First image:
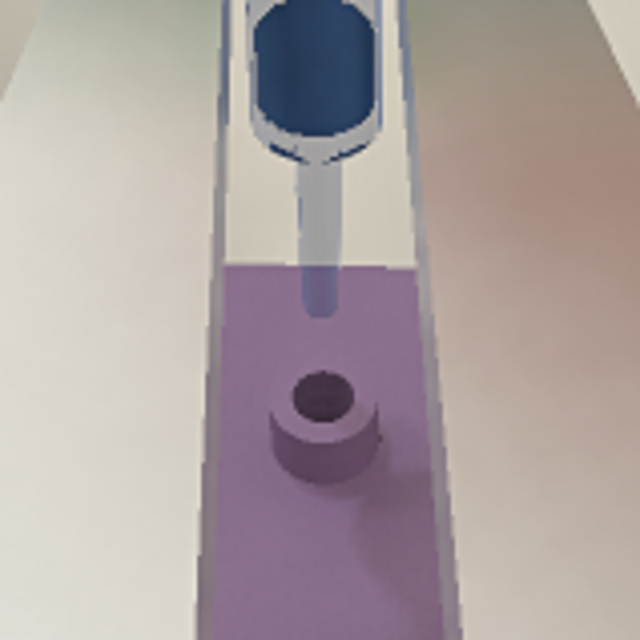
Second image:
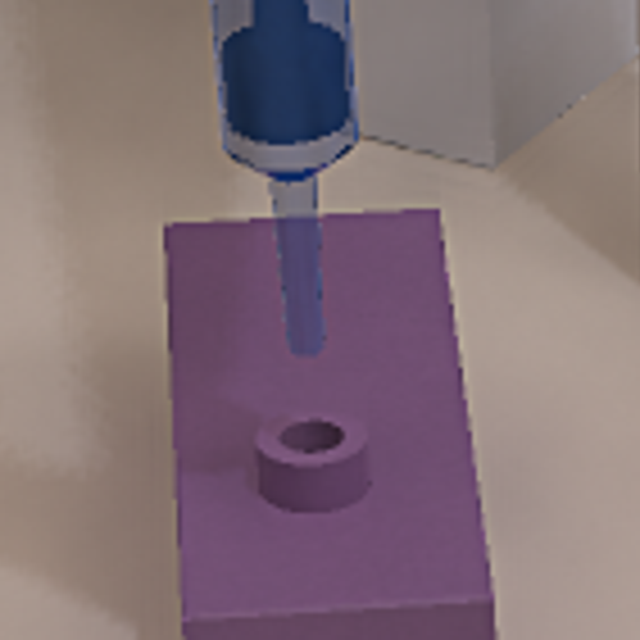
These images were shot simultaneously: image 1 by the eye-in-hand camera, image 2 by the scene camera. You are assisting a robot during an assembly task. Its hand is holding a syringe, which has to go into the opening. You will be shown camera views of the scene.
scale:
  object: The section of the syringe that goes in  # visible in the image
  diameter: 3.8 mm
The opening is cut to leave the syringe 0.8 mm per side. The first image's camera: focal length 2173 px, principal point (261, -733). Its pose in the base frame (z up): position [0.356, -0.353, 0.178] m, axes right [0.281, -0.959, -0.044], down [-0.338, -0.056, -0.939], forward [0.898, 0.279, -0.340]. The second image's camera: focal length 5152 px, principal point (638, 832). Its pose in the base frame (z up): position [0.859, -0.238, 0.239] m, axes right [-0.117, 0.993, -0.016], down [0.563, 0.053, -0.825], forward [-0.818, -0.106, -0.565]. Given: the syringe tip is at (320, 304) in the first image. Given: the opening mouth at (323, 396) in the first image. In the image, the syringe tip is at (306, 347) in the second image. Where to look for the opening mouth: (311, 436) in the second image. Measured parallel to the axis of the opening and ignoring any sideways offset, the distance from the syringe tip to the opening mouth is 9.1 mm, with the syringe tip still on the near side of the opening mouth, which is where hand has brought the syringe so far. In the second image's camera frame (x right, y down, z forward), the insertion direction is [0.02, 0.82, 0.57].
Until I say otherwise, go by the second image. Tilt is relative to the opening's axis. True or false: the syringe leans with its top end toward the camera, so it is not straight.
True
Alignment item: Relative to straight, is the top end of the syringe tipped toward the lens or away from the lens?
The top end is tipped 2° toward the lens.
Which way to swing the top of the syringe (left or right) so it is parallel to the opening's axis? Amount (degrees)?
Right, 1°
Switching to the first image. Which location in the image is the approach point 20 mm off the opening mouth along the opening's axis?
(315, 212)
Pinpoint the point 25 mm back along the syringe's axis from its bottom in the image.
(315, 59)
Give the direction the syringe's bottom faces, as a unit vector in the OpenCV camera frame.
[0.03, 0.95, 0.32]
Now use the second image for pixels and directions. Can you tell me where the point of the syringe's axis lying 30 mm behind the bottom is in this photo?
(280, 18)
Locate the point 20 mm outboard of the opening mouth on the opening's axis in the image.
(299, 222)
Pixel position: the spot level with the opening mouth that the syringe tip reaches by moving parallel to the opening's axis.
(311, 443)
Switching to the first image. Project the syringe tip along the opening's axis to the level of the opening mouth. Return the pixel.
(324, 386)
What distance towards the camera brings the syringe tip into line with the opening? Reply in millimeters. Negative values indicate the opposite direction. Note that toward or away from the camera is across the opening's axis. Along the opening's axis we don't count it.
+1
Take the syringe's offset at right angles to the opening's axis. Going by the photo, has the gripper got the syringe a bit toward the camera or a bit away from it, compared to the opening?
A bit away from the camera, 1 mm.
